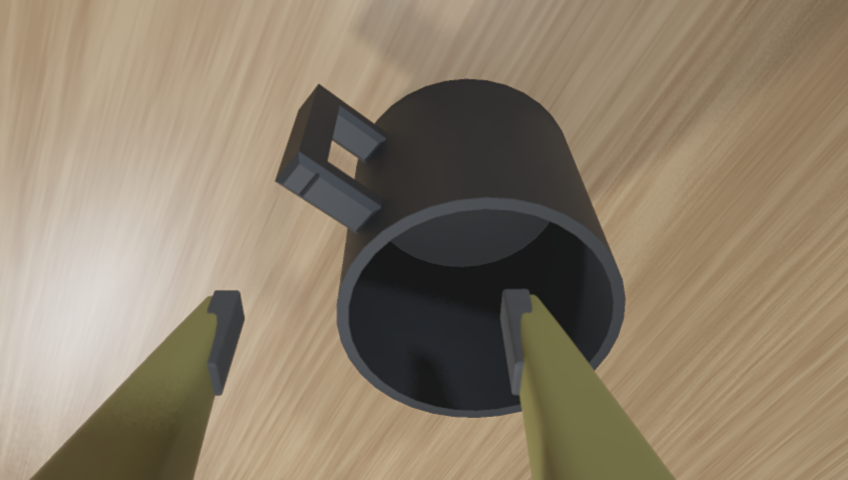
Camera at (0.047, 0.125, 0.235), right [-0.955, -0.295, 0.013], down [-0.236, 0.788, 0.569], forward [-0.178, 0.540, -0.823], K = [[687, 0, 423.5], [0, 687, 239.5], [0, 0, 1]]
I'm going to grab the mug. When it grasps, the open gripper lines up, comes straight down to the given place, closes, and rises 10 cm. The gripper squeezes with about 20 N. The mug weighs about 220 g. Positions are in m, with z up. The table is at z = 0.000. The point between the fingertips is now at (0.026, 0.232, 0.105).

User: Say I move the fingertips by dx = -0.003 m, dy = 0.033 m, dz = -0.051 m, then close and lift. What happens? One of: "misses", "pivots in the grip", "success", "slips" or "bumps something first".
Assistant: success
